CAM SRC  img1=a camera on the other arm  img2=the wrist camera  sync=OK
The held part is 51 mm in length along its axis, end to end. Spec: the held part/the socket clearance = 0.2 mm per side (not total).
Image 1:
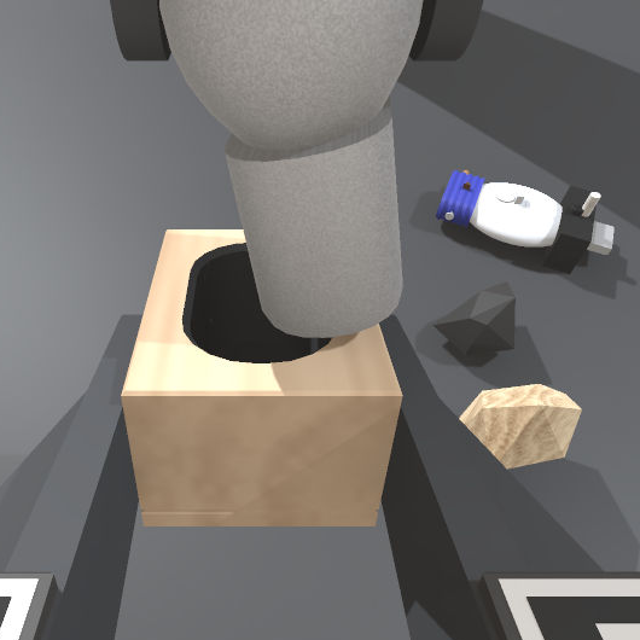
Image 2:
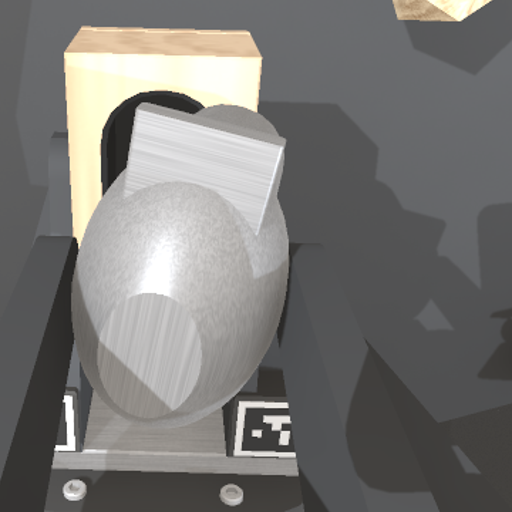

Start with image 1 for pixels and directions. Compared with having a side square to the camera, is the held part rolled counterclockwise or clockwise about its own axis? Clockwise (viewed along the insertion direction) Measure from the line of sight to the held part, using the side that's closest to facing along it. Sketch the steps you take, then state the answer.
Across its tip, its midline runs from (273, 283) to (397, 269)
Square to the camera, that would run from (272, 286) to (396, 266)
So it's rolled about 6° clockwise
Answer: Clockwise
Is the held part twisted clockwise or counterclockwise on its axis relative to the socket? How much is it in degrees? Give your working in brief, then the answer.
Across its tip, its midline runs from (273, 283) to (397, 269)
Matched to the socket, that would run from (273, 288) to (396, 265)
So it's rolled about 9° clockwise
Answer: Clockwise, 9 degrees
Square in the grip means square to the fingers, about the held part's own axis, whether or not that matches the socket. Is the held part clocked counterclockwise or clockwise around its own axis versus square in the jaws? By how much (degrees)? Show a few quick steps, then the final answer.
Across its tip, its midline runs from (273, 283) to (397, 269)
Square in the fingers, that would run from (273, 288) to (396, 265)
So it's rolled about 9° clockwise
Answer: Clockwise, 9 degrees
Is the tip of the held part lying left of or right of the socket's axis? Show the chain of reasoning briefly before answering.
Tip at (333, 276), socket at (259, 293)
Gap along the axis ≈ 2.5 mm
Pushed straight in, it lands at (332, 291)
Its miss has a component of 73.1 px right
Scale that way ≈ 6.99 px/mm
Offset = 73.1 / 6.99 = 10.5 mm
Answer: Right
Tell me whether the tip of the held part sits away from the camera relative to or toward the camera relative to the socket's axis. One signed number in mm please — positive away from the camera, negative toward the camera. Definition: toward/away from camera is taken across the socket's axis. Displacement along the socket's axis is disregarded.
1.3
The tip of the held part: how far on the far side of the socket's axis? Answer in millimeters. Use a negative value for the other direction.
1.3
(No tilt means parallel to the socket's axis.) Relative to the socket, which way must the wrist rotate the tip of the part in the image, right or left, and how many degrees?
Left, 12 degrees
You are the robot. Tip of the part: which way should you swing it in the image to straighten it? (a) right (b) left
b
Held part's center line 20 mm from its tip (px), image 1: (313, 133)
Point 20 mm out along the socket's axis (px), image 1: (260, 151)
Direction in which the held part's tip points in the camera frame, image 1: [0.21, 0.79, 0.58]
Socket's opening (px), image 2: (160, 184)
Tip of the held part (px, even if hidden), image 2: (220, 190)
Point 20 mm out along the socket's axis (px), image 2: (157, 235)
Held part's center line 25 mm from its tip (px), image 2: (193, 254)
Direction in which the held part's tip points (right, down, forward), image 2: [0.23, -0.49, 0.84]
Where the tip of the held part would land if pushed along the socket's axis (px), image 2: (220, 184)
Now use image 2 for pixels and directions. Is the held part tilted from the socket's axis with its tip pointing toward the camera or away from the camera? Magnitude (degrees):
Away, 1 degree
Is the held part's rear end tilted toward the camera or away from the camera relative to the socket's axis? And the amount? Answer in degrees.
Toward, 1 degree
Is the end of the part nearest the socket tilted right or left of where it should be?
right
